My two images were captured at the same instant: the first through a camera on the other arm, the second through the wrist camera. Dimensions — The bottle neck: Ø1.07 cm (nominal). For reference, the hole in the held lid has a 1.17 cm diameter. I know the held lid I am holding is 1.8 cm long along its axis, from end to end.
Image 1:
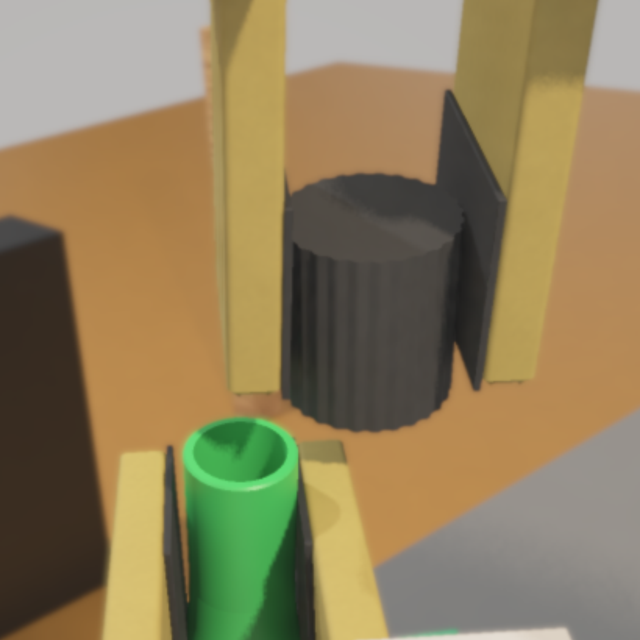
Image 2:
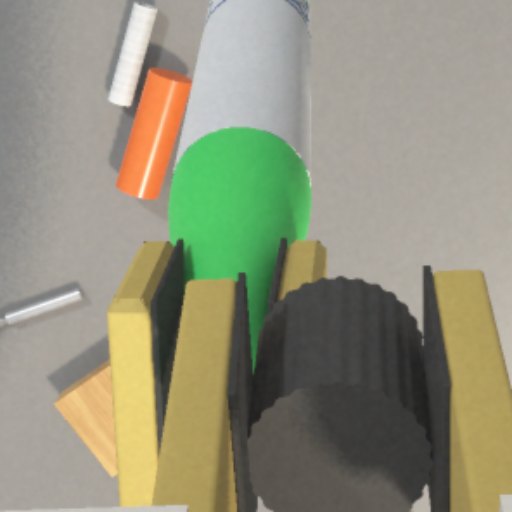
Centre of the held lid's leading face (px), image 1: (365, 380)
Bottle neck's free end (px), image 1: (240, 450)
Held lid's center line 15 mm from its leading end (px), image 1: (368, 245)
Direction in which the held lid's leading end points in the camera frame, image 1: [0.06, 0.81, 0.59]
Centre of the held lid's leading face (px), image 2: (340, 349)
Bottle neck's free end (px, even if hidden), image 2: (219, 410)
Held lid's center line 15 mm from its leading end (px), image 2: (338, 440)
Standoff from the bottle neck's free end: 2 mm
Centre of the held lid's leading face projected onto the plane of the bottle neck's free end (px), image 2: (340, 340)
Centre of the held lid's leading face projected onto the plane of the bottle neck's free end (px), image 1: (364, 393)
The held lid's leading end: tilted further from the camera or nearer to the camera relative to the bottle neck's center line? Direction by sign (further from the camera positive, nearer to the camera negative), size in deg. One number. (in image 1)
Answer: 0
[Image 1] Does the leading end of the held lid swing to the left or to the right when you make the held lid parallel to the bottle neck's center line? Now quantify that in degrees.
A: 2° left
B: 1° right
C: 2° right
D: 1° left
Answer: A
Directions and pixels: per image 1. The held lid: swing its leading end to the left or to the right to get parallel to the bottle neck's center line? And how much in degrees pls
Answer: Left, 2°
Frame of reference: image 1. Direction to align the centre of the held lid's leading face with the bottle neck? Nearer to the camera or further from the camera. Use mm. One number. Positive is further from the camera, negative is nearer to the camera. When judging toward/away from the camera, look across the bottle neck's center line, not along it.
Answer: -9
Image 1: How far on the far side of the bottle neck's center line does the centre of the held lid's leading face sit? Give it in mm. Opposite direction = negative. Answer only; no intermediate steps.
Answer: 9
